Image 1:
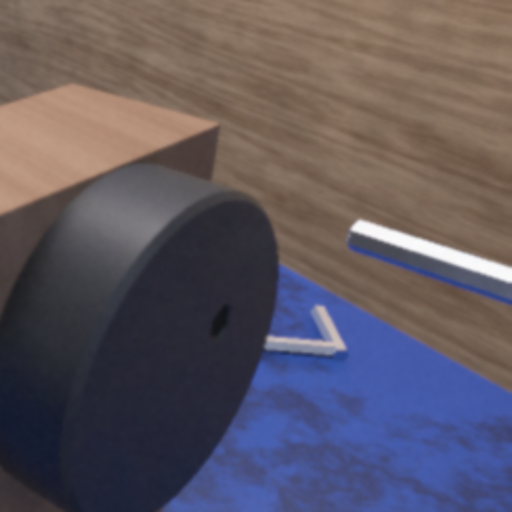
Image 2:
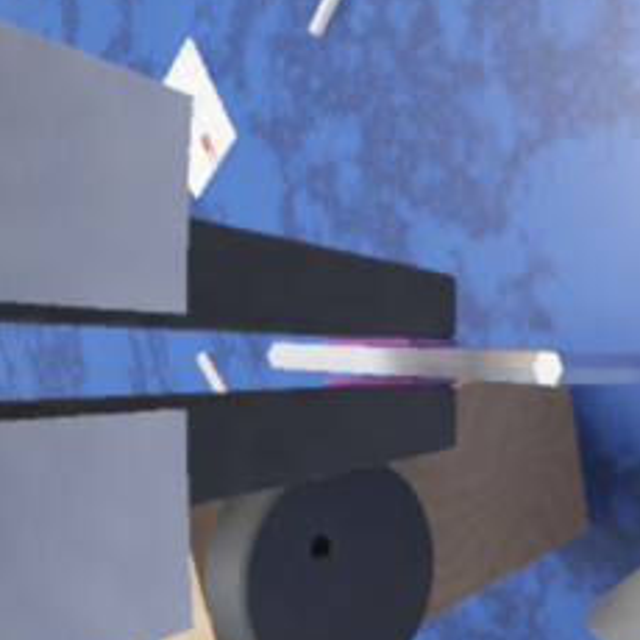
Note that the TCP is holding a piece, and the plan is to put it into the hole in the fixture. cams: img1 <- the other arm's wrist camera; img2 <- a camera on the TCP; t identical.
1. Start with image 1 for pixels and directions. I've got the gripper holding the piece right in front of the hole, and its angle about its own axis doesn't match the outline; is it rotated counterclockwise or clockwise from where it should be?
It's rotated 14° clockwise from where it should be.
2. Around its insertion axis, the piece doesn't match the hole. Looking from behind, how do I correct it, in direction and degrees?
Counter-clockwise by 14°
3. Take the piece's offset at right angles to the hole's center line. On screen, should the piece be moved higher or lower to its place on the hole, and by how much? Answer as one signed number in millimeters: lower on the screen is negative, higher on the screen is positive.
-19.3 mm
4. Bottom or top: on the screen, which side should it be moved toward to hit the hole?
bottom
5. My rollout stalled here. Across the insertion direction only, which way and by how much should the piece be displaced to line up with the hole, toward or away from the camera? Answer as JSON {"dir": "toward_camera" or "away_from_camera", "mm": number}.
{"dir": "toward_camera", "mm": 34.0}
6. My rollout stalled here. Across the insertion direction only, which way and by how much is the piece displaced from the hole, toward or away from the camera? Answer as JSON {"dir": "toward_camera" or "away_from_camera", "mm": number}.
{"dir": "away_from_camera", "mm": 34.0}
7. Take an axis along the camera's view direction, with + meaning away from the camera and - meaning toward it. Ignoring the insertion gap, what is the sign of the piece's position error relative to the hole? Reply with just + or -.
+
